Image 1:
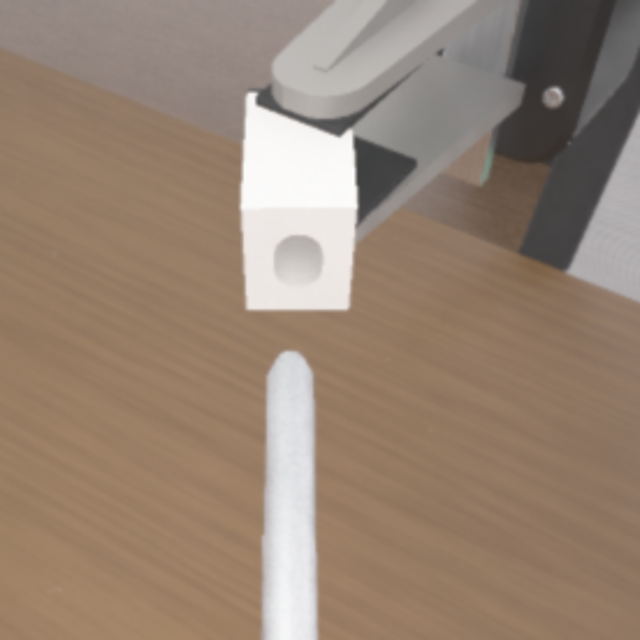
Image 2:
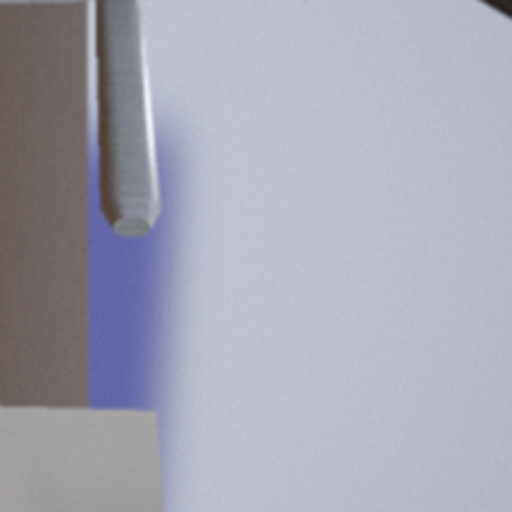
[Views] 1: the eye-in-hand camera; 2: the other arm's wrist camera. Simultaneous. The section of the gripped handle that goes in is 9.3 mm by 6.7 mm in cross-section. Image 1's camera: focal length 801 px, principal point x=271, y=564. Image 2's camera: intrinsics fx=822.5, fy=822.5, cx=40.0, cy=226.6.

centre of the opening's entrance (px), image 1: x=298, y=261
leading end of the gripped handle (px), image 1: x=290, y=364
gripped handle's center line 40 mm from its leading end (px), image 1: x=289, y=599
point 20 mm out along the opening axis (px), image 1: x=298, y=338
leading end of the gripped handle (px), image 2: x=131, y=227
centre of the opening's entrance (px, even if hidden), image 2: x=49, y=452
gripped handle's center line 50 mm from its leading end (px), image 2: x=119, y=35
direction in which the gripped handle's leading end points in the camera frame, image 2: [-0.03, 0.73, -0.68]
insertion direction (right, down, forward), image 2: [-0.03, 0.73, -0.68]
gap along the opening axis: 37.5 mm
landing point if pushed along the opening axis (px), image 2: x=146, y=461
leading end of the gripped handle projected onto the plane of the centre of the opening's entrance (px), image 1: x=291, y=207
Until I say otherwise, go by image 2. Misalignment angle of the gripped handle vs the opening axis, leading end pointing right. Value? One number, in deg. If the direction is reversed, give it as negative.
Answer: 0
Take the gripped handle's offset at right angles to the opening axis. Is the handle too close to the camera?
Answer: No.
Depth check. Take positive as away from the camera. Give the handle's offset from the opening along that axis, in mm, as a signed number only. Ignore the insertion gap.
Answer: +2.1
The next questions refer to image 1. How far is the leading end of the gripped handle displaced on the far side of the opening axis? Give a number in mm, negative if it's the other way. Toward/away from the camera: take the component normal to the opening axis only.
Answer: -11.4
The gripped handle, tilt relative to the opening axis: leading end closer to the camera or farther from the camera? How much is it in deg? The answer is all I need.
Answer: 0 degrees
